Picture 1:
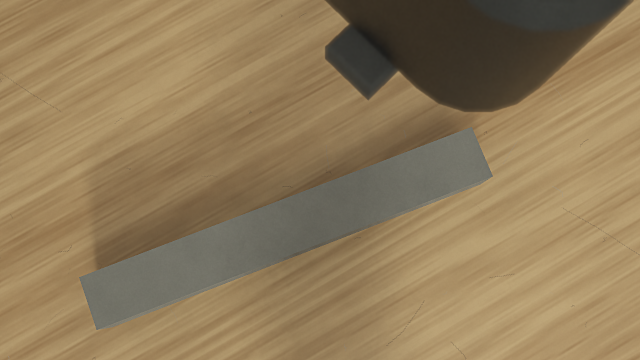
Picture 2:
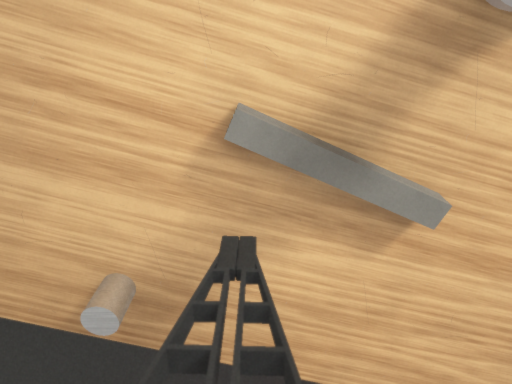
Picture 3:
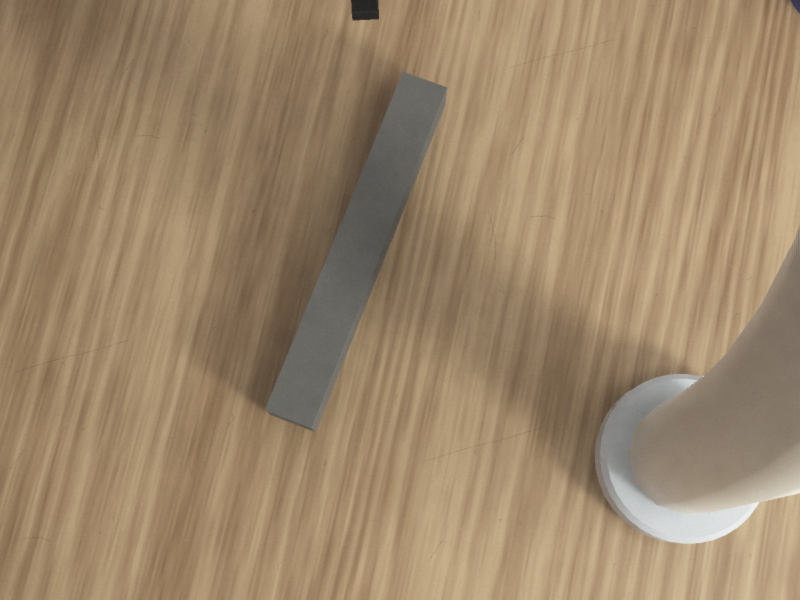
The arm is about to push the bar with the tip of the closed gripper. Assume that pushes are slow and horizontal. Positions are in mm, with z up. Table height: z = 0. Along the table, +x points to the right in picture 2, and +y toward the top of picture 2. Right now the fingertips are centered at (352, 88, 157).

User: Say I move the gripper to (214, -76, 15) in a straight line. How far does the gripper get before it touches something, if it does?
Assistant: About 227 mm
